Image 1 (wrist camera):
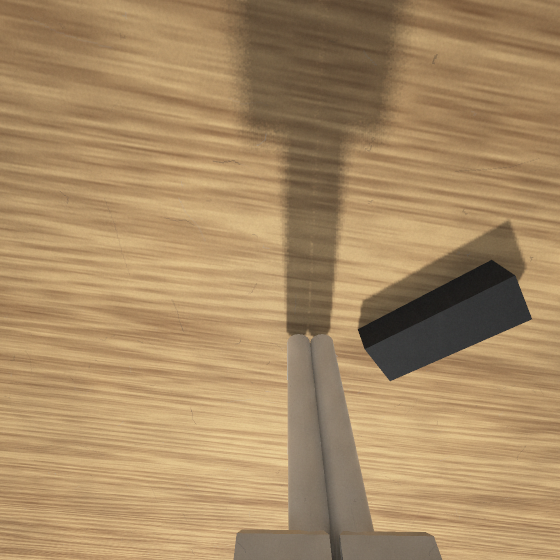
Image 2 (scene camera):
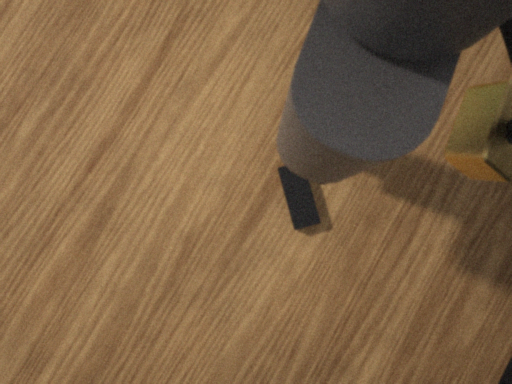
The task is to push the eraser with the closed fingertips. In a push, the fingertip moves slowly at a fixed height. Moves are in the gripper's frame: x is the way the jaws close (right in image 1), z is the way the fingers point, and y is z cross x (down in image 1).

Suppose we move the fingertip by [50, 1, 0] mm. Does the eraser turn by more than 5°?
Yes.

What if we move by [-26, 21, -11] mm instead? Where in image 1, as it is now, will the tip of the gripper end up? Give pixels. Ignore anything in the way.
[249, 405]

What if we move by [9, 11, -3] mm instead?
[329, 375]
